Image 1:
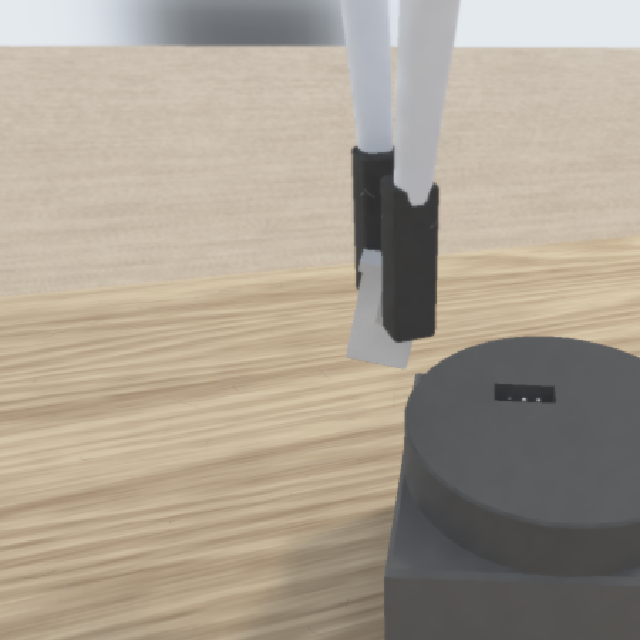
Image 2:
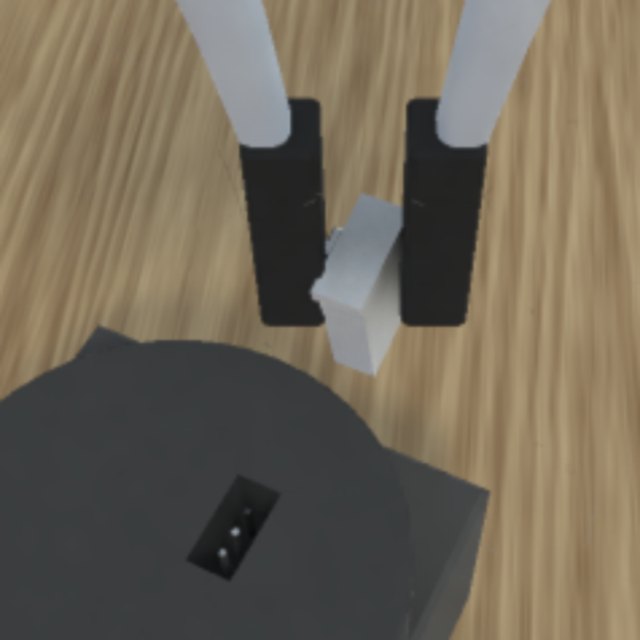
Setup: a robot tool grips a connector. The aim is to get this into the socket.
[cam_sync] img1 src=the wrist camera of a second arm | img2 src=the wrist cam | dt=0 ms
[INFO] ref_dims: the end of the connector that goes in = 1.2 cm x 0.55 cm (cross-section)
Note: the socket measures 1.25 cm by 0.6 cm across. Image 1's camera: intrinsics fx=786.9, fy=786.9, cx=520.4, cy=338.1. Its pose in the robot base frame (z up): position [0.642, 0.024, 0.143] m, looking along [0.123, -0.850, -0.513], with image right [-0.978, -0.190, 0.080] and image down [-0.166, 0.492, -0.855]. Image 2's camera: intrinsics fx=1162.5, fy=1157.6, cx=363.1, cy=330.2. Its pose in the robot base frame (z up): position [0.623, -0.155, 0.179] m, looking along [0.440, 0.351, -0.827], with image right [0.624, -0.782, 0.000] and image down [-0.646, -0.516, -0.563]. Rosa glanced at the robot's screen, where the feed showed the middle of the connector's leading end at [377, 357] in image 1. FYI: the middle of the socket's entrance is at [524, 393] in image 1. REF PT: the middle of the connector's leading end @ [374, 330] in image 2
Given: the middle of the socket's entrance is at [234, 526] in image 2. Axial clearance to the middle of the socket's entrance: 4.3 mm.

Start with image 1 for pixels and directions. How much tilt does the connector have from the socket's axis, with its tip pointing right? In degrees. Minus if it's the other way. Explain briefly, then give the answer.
Tip at [377, 357]
10 mm back along its center line: [386, 315]
If it were straight, that would be at [376, 313]
The difference has a component of 9.8 px right
At about 5.18 px/mm, that's 9.8 / 5.18 = 1.9 mm
Its upper end leans asin(1.9 / 10) = 11° that way, so its tip points left
So: -11
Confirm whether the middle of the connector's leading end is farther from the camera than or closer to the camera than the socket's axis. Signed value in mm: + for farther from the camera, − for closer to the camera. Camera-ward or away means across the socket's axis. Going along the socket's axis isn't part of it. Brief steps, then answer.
Image 1: tip at [377, 357], socket at [524, 393]
Image 2: tip at [374, 330], socket at [234, 526]
Let g be the gap along the axis, d the offset away from image 1's camera, and s the offset to the right in image 1
s ≈ -30.0 mm
In image 1 it looks 4.2 mm out along the axis: 0.82 g + 0.57 d + 0.07 s = 4.2
In image 2 it looks 20.1 mm out along the axis: 0.43 g - 0.57 d - 0.7 s = 20.1
Solving: g = 4.3 mm, d = 4.8 mm
So: +4.8
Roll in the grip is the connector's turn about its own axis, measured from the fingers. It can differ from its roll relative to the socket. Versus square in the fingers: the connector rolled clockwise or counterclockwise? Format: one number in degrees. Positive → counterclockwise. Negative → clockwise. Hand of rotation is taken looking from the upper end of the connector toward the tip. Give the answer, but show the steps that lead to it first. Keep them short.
Across its tip, its midline runs from [347, 351] to [406, 363]
Square in the fingers, that would run from [348, 358] to [405, 355]
So it's rolled about 25° clockwise
So: -25
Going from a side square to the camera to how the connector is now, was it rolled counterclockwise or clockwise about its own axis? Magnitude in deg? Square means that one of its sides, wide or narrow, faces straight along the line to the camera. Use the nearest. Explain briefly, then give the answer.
Across its tip, its midline runs from [347, 351] to [406, 363]
Square to the camera, that would run from [347, 350] to [406, 363]
So it's rolled about 0°
So: 0°
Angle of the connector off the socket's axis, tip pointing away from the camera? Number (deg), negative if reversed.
0
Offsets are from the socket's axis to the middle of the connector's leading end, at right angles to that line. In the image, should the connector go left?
No
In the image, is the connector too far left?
Yes
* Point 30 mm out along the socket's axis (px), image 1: [538, 259]
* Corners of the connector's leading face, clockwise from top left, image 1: [349, 343], [407, 355], [405, 370], [345, 358]
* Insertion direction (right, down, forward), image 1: [-0.08, 0.85, 0.51]
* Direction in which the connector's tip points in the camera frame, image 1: [-0.27, 0.83, 0.48]
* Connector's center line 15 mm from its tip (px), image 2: [365, 277]
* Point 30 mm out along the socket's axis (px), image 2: [205, 396]
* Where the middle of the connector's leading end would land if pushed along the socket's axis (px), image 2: [374, 348]
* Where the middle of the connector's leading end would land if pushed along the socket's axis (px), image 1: [377, 375]
